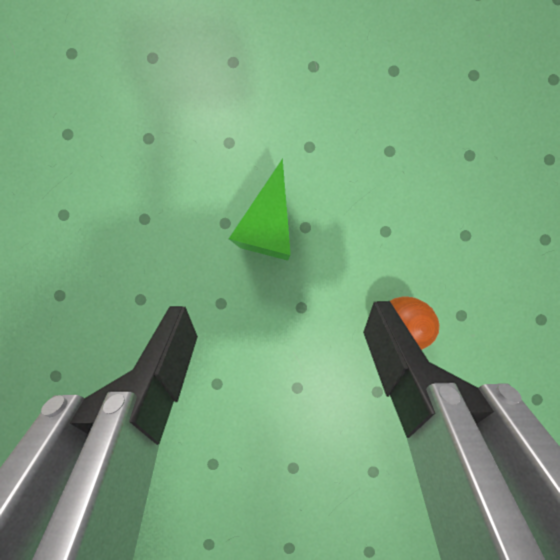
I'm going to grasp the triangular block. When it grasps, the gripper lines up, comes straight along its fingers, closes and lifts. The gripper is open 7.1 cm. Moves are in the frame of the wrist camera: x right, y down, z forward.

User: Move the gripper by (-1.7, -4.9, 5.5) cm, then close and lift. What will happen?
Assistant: It's held firmly, and lifts cleanly.
